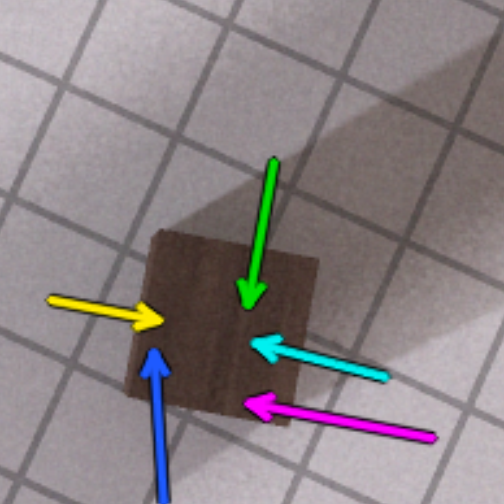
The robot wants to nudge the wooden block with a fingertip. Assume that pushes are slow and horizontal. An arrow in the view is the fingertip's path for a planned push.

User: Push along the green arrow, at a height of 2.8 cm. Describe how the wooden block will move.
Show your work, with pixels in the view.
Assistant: The push goes from (274, 162) to (248, 304).
In the view, it goes mostly down.
The center of mass is at (216, 328).
The push's line passes right of the center of mass.
Pushing down, right of the center of mass, turns it clockwise.
Answer: It slides, and turns clockwise by about 20° (seen from above).
